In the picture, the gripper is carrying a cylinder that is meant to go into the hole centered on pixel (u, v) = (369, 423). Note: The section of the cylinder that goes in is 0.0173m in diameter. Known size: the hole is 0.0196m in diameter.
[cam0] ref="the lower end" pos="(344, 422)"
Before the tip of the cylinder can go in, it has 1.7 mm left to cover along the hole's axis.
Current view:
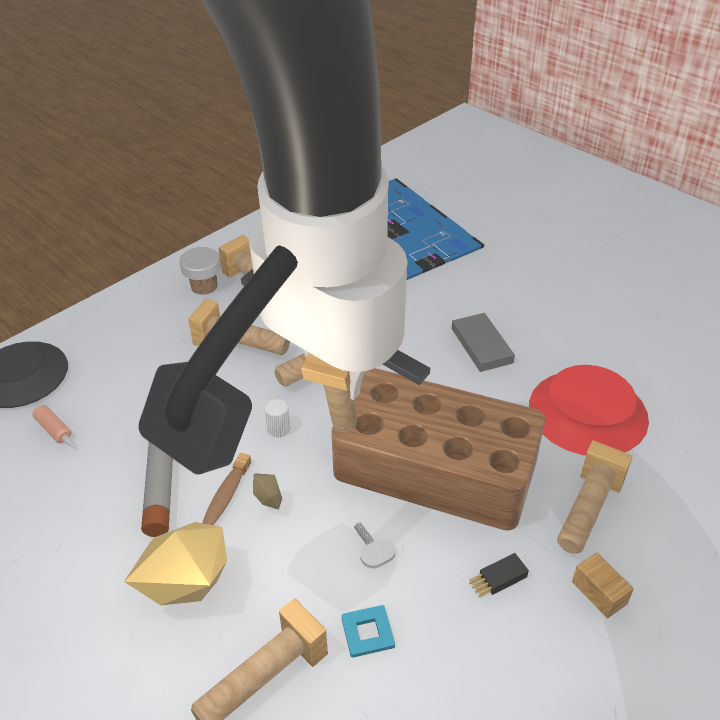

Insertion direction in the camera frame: [0.01, 0.73, 0.69]
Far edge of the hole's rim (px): (368, 412)
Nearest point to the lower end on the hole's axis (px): (369, 421)
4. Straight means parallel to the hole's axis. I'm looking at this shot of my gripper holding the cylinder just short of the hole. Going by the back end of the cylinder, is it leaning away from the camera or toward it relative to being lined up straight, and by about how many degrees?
Toward the camera, 12°
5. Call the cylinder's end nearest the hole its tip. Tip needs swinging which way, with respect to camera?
Toward the camera.
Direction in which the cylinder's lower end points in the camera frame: [0.09, 0.56, 0.82]
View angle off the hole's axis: 42°
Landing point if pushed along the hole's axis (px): (345, 424)
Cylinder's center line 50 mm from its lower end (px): (337, 383)
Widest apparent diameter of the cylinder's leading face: 19 px
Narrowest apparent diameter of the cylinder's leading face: 17 px
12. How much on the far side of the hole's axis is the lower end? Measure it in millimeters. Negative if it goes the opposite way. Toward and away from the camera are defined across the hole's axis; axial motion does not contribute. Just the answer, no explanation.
-0.4
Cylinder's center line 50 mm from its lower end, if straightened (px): (343, 369)
